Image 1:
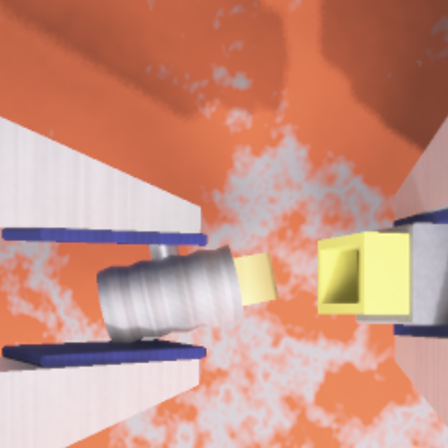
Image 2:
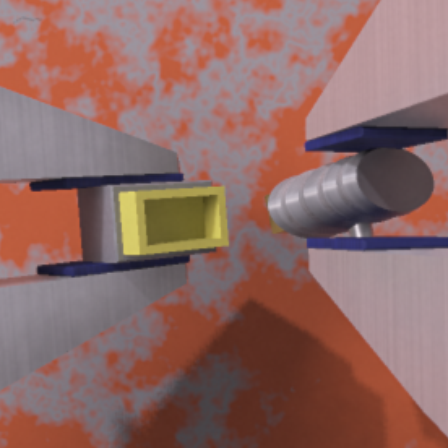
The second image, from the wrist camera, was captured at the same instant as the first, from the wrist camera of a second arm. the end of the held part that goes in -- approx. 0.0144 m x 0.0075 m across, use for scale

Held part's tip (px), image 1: (270,276)
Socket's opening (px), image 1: (339,275)
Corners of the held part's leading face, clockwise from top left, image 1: (262,256), (269,253), (278,297), (270,297)
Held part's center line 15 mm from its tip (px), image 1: (177,294)
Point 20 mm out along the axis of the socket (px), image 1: (202,272)
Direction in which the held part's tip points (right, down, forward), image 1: [0.95, -0.20, 0.25]
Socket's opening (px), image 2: (183,219)
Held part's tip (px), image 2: (292,213)
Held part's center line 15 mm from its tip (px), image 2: (350,194)
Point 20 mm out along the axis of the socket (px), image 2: (240,217)
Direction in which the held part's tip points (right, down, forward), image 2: [-0.74, 0.23, 0.63]
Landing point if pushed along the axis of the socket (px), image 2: (282,213)
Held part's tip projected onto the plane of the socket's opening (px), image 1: (289,276)
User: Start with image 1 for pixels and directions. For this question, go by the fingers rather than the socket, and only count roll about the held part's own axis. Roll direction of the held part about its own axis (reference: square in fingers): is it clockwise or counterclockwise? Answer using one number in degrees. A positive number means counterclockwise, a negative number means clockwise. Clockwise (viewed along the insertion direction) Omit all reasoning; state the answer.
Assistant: +3
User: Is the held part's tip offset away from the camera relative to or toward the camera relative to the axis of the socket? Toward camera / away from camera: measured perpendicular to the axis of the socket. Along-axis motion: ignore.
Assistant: Away
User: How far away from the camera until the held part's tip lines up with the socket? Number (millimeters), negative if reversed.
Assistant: -22.1
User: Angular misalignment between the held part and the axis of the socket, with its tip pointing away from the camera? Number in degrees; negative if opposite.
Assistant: -12
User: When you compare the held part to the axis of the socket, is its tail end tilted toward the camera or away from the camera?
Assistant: Away
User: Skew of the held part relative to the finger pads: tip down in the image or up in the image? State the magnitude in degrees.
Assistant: 12 degrees up
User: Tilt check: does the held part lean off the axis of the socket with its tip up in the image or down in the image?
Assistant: Up
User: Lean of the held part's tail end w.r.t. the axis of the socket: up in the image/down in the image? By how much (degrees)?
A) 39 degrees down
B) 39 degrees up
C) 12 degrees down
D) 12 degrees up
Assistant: C
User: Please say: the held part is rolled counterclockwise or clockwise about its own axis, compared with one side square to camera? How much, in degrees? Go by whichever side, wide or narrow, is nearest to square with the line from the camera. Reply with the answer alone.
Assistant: 0 degrees
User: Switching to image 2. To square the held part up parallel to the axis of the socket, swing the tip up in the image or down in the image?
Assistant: Up
